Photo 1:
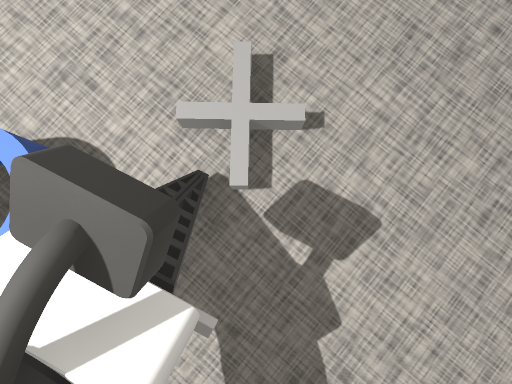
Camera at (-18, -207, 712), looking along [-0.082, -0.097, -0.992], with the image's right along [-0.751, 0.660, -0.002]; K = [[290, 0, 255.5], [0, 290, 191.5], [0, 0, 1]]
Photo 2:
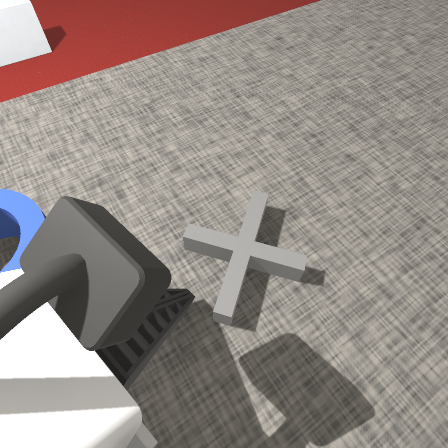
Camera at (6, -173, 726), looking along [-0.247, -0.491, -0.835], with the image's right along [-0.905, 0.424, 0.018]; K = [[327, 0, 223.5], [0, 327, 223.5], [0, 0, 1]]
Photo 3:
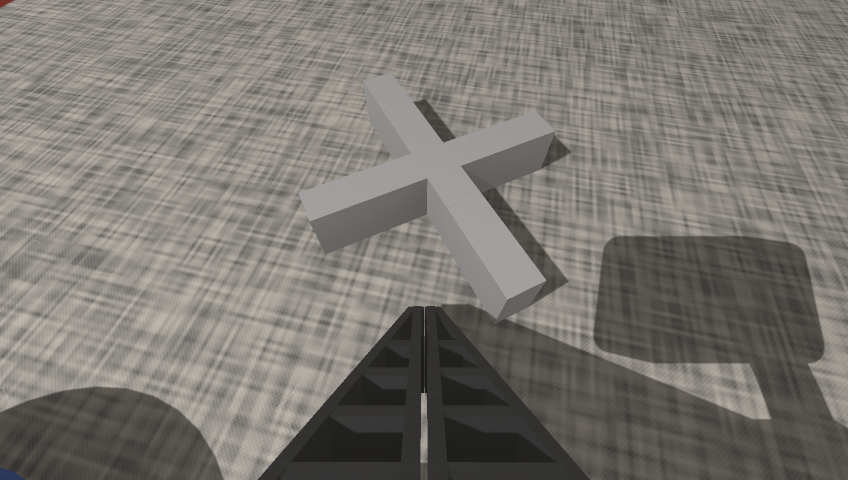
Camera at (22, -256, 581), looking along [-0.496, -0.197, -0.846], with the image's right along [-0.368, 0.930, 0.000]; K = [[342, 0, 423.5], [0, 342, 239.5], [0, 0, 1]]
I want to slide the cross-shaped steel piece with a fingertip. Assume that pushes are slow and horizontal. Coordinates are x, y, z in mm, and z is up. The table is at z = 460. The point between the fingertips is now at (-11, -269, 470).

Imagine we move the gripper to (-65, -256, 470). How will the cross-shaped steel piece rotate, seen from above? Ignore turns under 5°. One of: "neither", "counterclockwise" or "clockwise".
counterclockwise

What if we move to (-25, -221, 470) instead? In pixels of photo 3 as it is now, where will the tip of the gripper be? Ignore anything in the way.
(578, 344)
